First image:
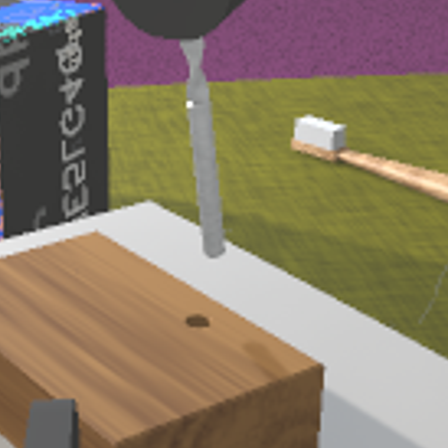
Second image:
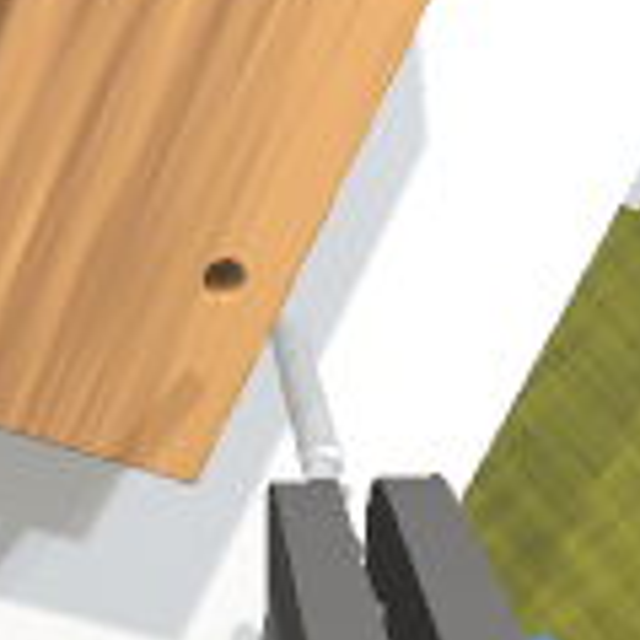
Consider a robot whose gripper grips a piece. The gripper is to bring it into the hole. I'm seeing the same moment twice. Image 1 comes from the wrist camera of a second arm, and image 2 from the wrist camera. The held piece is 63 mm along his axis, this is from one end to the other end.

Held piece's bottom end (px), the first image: (214, 253)
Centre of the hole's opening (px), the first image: (198, 321)
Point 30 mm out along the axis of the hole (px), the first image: (200, 150)
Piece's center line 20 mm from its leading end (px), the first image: (203, 147)
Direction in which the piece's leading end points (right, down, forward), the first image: [0.15, 0.79, 0.59]
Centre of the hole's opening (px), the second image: (224, 280)
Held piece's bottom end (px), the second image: (287, 331)
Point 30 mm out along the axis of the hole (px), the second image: (317, 407)
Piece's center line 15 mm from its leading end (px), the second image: (304, 398)
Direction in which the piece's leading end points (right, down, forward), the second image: [0.02, -0.43, 0.90]
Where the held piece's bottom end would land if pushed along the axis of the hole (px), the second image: (253, 287)
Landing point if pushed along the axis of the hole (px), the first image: (213, 315)
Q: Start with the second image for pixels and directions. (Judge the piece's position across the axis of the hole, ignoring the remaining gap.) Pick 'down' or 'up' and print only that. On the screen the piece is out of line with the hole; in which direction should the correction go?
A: up
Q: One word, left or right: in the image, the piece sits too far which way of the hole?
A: right
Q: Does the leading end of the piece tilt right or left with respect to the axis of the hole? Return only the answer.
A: Right
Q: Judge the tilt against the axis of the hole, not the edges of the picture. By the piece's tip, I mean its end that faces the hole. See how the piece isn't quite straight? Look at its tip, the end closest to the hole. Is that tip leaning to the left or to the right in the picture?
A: Right
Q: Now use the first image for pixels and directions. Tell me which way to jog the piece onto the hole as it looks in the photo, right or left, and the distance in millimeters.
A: Left, 2 millimeters
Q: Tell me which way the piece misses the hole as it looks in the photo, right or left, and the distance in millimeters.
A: Right, 2 millimeters
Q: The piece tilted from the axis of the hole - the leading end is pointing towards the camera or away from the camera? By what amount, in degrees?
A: 10 degrees away
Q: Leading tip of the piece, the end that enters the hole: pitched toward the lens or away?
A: Away
